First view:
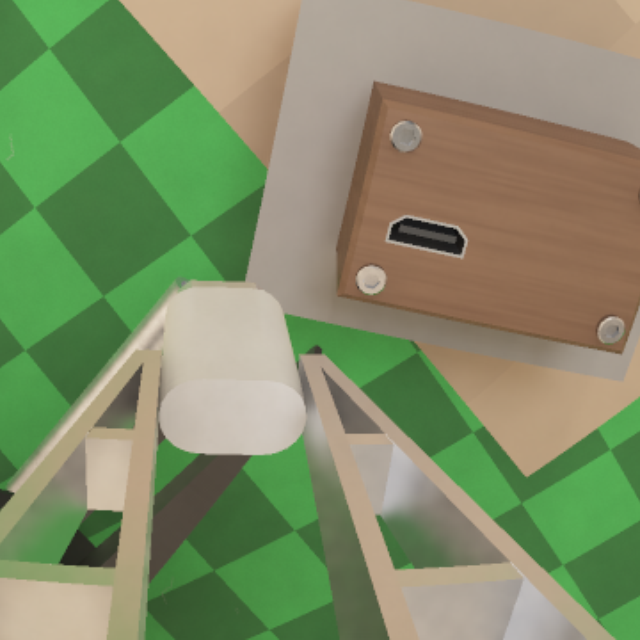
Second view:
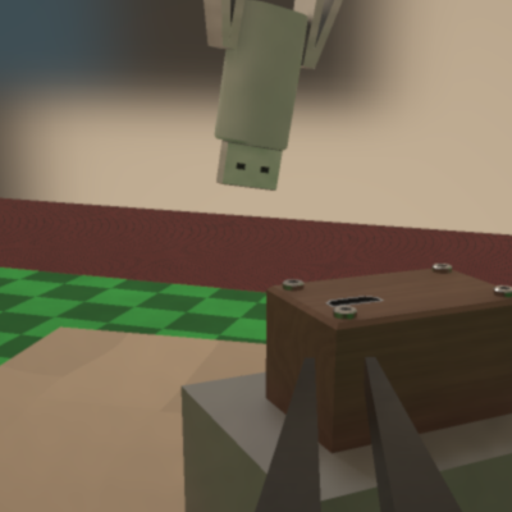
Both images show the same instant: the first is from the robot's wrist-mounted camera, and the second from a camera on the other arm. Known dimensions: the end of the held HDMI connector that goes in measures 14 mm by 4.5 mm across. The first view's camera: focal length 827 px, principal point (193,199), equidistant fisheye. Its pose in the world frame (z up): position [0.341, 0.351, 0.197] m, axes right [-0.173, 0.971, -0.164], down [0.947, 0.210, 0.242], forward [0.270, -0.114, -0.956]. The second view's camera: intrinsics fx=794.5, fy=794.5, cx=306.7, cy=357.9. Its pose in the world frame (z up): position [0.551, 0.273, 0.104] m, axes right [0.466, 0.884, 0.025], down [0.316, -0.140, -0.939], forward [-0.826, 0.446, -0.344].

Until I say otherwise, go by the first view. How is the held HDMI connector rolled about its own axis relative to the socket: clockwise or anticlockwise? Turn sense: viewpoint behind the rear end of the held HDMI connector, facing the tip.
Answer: Anticlockwise

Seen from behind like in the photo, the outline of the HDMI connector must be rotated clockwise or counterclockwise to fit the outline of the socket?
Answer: clockwise

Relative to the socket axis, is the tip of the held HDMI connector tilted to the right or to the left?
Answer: Left

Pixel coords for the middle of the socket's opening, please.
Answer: (428,235)

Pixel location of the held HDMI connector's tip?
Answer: (222,294)

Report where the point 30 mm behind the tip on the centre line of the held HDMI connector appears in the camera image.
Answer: (230,389)

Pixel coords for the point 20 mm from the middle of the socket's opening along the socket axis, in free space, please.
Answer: (441,269)

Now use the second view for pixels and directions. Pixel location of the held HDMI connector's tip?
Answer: (244,186)

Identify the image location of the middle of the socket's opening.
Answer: (353,301)

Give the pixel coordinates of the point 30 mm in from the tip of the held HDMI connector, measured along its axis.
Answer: (266,42)

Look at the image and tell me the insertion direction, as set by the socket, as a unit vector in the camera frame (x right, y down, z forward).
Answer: [-0.02, 0.94, 0.34]

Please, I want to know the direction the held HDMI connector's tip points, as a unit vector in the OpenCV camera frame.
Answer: [-0.17, 0.95, 0.27]

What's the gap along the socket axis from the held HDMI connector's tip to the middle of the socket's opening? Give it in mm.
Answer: 32.0 mm

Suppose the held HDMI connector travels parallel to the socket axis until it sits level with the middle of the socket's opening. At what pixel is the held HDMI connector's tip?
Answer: (244,325)

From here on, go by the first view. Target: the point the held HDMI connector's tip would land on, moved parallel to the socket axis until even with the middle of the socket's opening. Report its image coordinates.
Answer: (244,235)

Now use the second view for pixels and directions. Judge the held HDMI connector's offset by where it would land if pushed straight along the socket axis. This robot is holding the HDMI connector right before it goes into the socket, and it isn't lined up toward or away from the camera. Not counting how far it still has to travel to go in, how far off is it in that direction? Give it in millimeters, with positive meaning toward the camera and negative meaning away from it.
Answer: +22.6 mm

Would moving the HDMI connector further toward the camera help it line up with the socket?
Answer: No

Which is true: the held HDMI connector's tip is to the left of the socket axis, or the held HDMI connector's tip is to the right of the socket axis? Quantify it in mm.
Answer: Left, 26.5 mm

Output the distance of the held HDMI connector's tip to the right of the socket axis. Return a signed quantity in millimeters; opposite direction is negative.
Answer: -26.5
